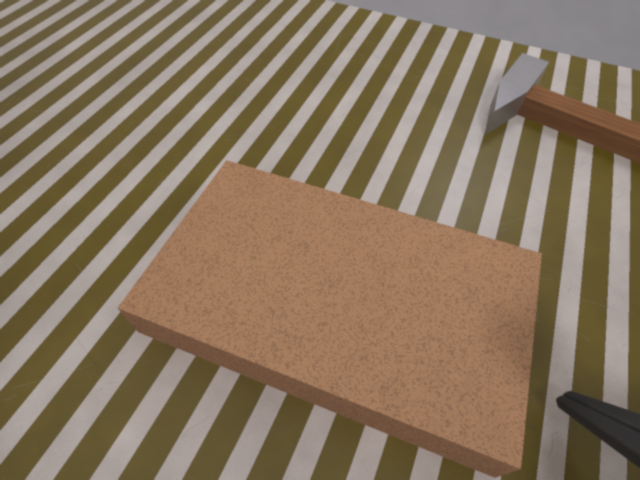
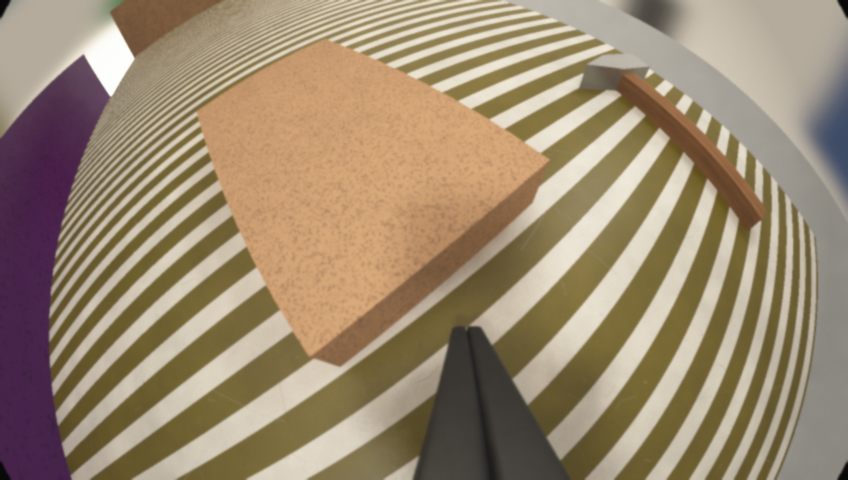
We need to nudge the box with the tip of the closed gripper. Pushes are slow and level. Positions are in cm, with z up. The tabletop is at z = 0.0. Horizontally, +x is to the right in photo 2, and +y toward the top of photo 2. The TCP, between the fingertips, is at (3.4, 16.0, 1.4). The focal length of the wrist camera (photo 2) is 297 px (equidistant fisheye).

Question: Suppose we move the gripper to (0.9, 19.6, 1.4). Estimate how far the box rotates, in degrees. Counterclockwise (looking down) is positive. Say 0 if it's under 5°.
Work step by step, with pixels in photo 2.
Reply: The push goes from (466, 331) to (399, 243).
In photo 2, it goes mostly up.
The center of mass is at (321, 137).
The push's line passes through the center of mass.
Pushing up, through the center of mass, slides it with almost no turn.
Answer: 0

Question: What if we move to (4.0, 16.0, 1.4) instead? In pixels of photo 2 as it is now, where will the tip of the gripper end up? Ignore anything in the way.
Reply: (485, 330)

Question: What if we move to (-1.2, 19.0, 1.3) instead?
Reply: (347, 257)

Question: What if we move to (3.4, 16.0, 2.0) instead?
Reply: (469, 327)
